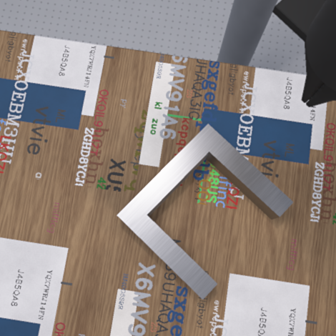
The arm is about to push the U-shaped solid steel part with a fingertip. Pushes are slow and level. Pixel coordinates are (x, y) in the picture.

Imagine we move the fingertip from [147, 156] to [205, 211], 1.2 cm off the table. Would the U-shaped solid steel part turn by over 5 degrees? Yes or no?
No
